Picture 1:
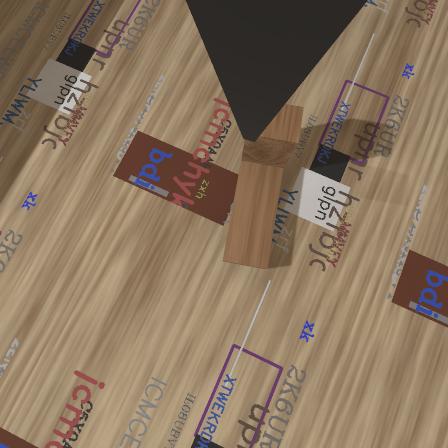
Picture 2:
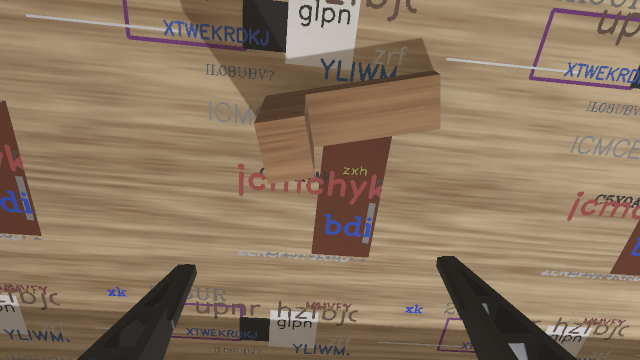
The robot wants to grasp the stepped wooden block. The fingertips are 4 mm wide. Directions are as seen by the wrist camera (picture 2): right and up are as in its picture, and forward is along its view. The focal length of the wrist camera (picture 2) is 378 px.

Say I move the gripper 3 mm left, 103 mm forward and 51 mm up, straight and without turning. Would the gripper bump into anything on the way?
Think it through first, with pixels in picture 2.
Path of the gripper's tip: (316, 264) to (313, 146)
Height above the table: 147 mm to 33 mm
Nothing is in the way.
Answer: No
